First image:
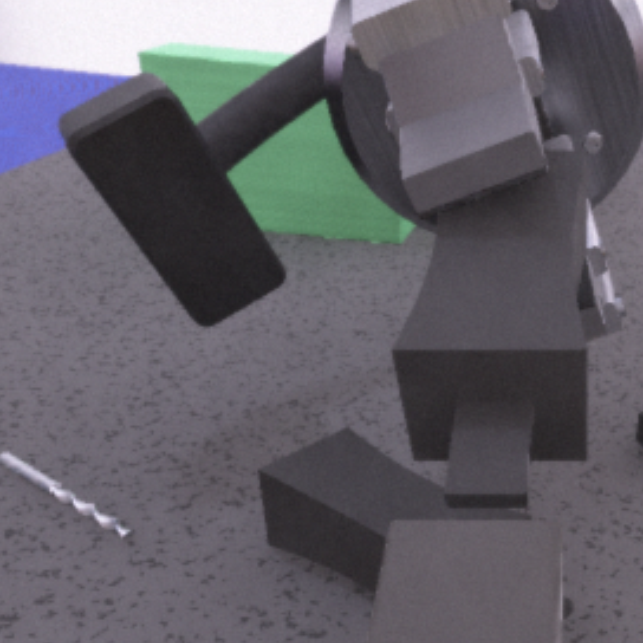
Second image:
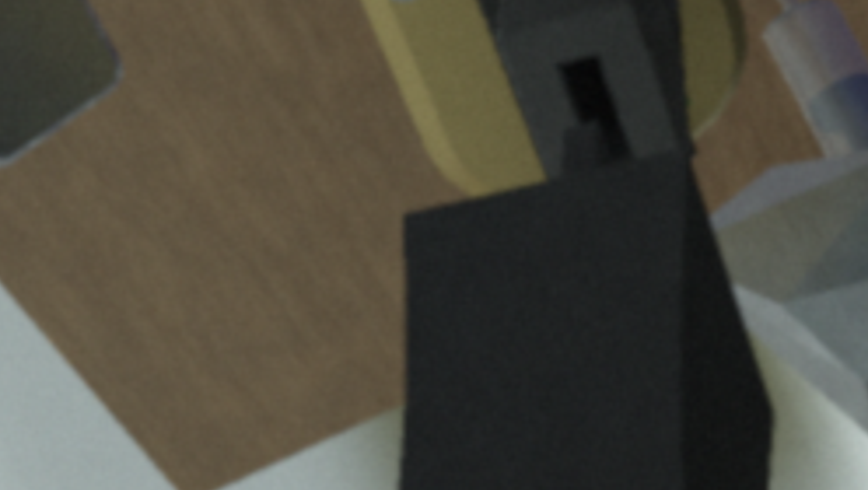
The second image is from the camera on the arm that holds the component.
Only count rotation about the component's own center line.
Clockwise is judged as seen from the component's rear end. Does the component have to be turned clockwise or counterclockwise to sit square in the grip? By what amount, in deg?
17 degrees clockwise
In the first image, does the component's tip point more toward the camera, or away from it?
toward
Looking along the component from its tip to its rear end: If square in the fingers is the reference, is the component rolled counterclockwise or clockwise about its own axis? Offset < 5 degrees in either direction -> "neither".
clockwise
